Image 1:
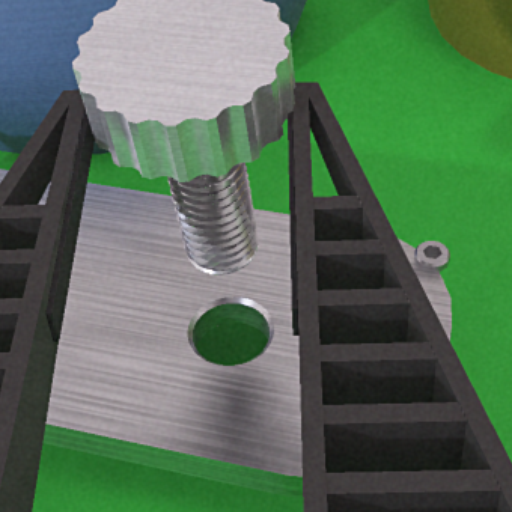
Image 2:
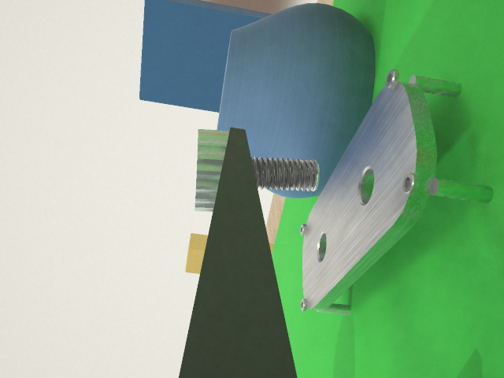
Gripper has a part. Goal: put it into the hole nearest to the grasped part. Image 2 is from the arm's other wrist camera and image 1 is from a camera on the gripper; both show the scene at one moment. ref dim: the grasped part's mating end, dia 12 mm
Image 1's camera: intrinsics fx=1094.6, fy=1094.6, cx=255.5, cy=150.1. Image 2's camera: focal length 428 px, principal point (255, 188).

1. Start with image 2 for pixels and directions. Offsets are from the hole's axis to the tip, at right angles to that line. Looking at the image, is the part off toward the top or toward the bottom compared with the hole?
It's off toward the top of the image.
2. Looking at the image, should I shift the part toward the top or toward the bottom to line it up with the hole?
Shift it toward the bottom of the image.
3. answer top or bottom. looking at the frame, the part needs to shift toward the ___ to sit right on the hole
bottom
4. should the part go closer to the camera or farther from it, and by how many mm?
closer to the camera, 1.3 mm
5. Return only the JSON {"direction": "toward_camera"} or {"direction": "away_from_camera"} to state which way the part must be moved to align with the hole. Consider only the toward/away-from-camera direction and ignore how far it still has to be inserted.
{"direction": "toward_camera"}
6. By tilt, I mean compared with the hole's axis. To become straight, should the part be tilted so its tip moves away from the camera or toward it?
It should be tilted so its tip moves toward the camera.
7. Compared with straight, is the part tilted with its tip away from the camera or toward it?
It's tilted with its tip away from the camera.
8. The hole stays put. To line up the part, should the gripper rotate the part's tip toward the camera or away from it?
Rotate the tip 2° toward the camera.
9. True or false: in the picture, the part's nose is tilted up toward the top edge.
True
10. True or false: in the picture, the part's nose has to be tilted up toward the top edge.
False
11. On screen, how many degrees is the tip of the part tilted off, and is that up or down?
6°, up
